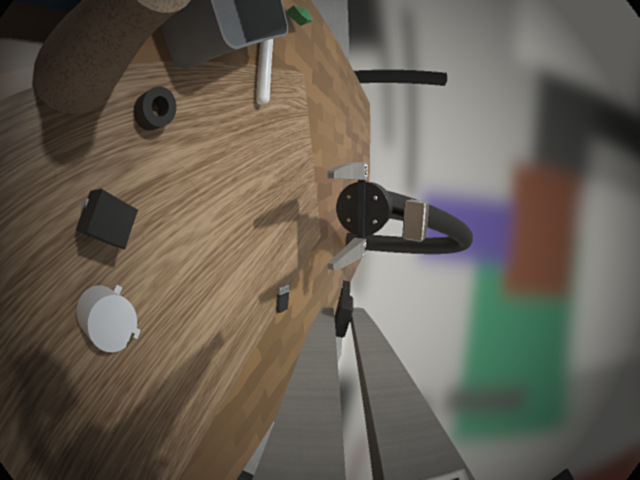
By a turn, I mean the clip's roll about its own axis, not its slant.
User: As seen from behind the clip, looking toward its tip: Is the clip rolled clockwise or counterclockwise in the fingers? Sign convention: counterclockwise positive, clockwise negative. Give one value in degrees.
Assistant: -10

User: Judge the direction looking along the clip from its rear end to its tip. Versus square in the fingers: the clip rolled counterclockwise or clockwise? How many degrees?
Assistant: 10° clockwise

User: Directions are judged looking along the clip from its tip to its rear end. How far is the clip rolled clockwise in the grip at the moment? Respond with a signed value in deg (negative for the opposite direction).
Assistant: -10

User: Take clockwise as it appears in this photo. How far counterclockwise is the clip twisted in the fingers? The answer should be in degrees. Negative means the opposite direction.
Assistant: -10
